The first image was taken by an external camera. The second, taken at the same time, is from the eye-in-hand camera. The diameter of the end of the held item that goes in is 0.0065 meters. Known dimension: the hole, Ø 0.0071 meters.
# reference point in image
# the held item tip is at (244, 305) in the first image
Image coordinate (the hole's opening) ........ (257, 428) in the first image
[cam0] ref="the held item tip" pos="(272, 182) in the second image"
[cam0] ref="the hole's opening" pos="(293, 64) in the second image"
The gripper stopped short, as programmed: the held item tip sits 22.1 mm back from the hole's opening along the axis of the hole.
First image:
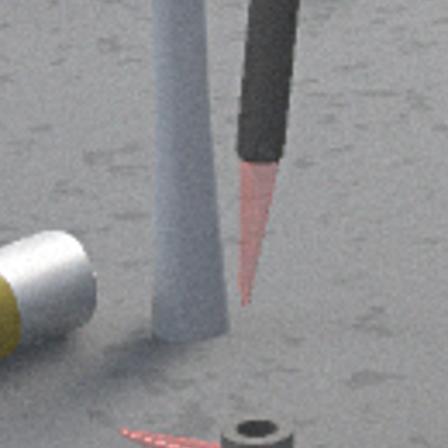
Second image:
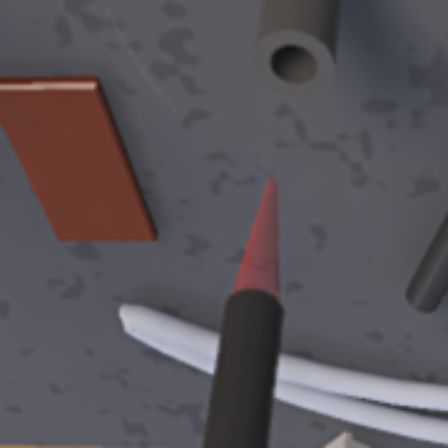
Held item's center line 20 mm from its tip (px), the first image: (256, 187)
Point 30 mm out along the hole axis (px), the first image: (252, 260)
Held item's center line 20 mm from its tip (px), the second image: (258, 280)
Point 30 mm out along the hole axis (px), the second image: (274, 220)
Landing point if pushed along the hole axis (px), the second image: (287, 69)
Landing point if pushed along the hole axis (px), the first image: (248, 427)
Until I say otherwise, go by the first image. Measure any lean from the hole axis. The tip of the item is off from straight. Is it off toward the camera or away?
toward
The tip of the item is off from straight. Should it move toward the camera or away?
away
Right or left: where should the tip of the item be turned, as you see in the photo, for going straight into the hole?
right
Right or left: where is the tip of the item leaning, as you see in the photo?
left
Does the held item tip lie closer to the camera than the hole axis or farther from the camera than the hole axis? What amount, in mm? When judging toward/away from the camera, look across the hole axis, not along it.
0 mm
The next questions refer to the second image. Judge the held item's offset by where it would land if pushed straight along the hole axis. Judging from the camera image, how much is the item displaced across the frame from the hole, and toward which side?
1 mm toward the left
